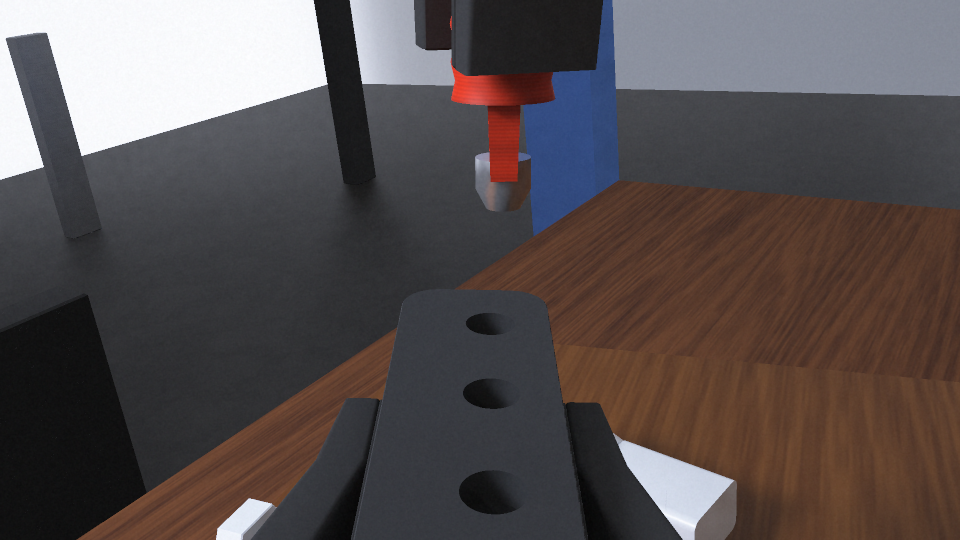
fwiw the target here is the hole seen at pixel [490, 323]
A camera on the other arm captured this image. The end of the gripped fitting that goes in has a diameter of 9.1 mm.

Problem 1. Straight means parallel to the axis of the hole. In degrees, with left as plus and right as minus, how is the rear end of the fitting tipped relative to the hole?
+2°
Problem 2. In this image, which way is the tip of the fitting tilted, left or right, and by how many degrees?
Right, 2 degrees
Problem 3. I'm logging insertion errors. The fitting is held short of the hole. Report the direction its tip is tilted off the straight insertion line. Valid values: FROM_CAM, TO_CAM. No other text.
TO_CAM
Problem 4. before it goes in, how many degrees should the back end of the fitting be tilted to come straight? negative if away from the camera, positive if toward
+4°
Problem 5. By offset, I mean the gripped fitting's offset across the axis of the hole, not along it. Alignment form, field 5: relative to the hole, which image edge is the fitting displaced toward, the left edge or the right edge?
Right edge
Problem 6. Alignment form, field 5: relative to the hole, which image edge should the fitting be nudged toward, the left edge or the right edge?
Left edge
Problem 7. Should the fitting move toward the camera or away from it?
away
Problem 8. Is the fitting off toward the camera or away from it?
toward
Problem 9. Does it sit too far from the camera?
No.
